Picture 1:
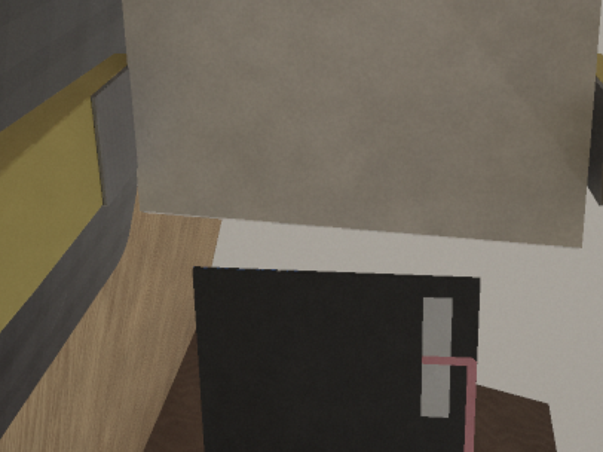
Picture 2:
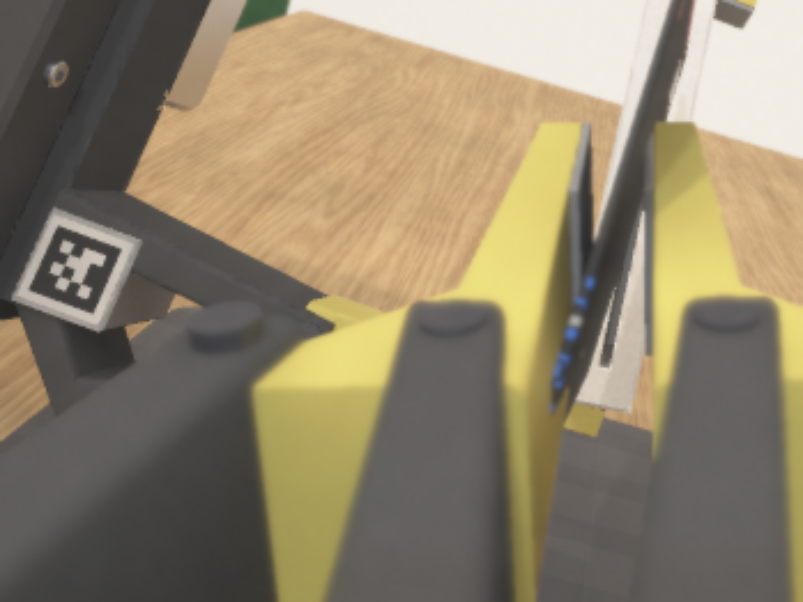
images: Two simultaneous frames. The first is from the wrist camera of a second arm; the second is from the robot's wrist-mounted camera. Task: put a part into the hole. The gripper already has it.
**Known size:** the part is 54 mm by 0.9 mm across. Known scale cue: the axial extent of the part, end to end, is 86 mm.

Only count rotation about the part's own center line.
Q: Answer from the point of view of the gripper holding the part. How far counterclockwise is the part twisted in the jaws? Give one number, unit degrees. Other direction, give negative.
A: -18

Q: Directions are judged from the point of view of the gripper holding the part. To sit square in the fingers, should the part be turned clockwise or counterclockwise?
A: Counterclockwise

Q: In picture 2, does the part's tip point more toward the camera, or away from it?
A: Away

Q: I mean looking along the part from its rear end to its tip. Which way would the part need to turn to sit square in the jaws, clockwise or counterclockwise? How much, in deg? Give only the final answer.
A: Counterclockwise, 18 degrees

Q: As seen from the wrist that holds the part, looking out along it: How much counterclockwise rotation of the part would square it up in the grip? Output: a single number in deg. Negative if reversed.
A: 18
